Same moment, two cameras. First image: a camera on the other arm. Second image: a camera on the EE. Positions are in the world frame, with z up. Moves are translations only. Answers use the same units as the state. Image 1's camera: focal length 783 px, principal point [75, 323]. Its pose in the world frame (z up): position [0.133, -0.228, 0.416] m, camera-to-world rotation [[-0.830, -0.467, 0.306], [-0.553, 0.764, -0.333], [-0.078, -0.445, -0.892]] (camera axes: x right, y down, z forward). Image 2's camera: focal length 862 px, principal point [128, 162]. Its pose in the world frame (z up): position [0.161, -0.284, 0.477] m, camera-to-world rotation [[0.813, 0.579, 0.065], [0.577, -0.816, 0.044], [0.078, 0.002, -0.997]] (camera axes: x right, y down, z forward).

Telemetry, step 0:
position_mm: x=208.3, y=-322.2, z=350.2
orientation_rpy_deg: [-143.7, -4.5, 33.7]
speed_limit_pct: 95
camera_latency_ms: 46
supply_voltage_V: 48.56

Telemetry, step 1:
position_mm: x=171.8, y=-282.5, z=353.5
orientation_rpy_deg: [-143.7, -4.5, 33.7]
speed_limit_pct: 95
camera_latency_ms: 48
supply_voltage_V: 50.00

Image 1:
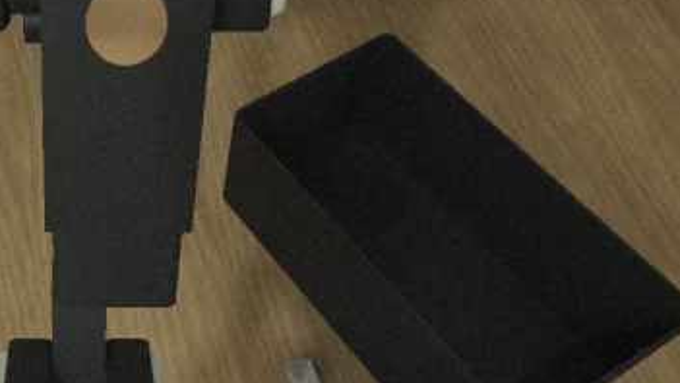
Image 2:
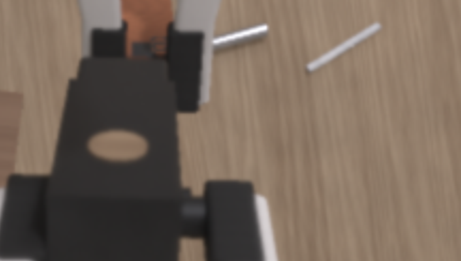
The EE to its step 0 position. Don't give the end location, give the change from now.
x=36.5, y=-39.7, z=-3.3
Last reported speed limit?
95%
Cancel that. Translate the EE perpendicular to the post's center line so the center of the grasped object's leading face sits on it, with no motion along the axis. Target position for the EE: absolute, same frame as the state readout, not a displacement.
x=179.4, y=-285.6, z=350.5
